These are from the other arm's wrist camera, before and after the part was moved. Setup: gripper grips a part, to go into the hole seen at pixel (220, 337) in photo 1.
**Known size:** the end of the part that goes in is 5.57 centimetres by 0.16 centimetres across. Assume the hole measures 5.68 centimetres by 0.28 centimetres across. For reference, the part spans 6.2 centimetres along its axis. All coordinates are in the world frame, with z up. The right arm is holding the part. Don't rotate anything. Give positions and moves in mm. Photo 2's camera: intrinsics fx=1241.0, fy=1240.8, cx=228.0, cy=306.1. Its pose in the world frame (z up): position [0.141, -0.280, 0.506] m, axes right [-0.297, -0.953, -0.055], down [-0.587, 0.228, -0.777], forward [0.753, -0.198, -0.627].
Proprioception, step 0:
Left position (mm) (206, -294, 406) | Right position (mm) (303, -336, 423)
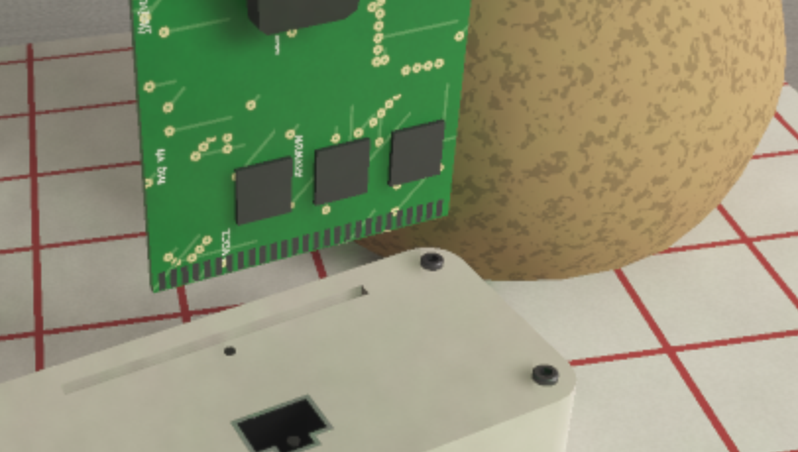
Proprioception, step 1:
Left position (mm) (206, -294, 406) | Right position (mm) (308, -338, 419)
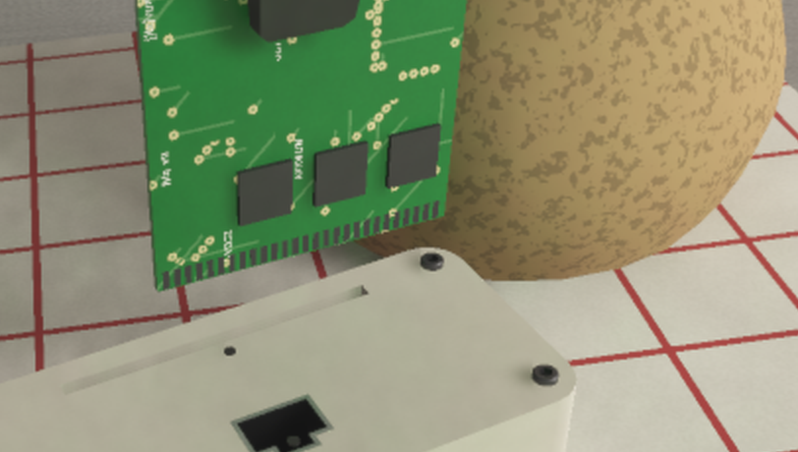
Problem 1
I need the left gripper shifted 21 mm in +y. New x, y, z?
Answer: (206, -273, 406)
